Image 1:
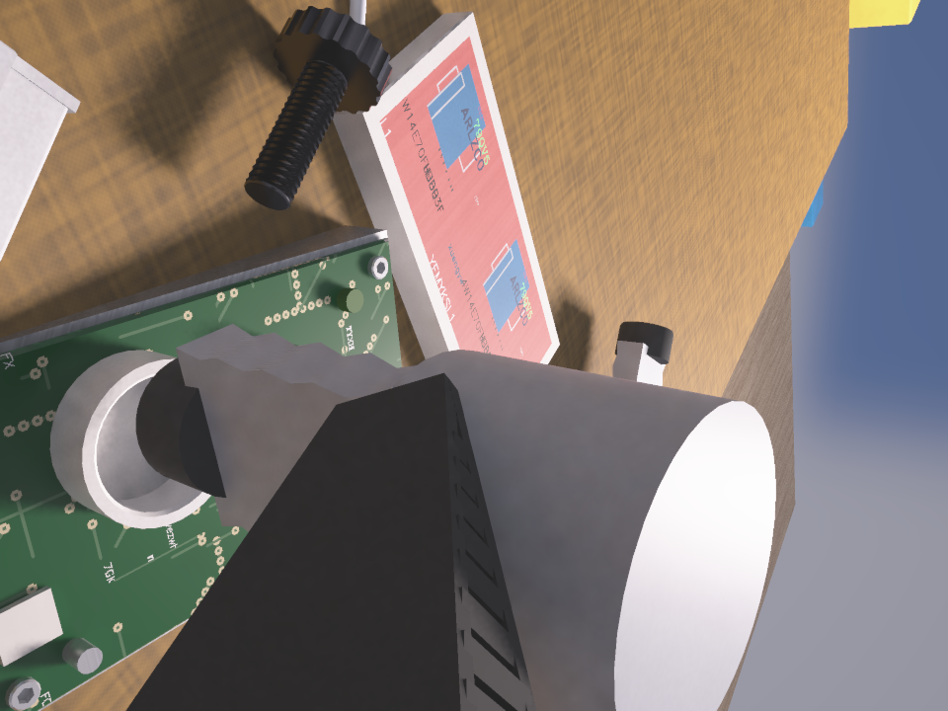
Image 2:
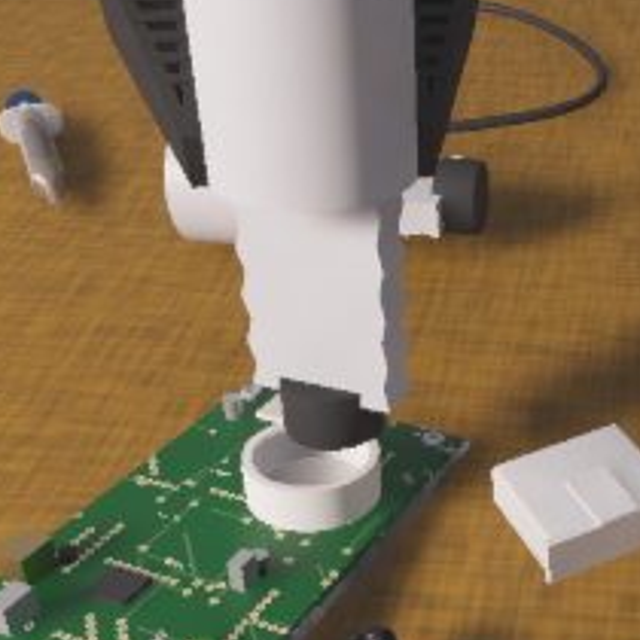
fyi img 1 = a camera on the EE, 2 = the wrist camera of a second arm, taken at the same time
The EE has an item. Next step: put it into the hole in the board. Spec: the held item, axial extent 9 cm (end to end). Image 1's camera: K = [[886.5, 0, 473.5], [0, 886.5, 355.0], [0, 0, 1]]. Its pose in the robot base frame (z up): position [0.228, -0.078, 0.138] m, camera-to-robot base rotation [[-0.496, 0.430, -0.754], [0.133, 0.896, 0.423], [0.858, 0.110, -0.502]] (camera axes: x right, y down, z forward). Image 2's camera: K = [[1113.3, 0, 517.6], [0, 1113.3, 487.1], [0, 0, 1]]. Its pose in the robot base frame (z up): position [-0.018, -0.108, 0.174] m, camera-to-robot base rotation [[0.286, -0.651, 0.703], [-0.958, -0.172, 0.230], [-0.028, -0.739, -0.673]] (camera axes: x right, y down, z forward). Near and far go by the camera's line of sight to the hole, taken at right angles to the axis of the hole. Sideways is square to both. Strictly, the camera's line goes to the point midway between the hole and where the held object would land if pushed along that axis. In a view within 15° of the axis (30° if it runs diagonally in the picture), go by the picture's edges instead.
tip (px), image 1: (192, 415)
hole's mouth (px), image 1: (165, 444)
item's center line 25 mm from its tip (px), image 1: (292, 447)
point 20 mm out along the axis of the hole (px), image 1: (237, 470)
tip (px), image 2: (335, 424)
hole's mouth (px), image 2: (310, 452)
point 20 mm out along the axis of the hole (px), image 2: (302, 372)
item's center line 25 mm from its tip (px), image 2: (326, 317)
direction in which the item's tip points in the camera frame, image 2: [-0.02, 0.82, 0.58]
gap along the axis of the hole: 9.4 mm
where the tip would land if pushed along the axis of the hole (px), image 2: (338, 461)
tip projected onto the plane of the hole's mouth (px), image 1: (159, 404)
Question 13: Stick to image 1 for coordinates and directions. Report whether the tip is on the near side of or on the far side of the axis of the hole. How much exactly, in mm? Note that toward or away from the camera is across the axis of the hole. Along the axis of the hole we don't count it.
4.1 mm to the near side
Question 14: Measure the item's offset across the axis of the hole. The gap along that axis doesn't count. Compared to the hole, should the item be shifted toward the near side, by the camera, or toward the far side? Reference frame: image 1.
Toward the far side, 4.1 mm.
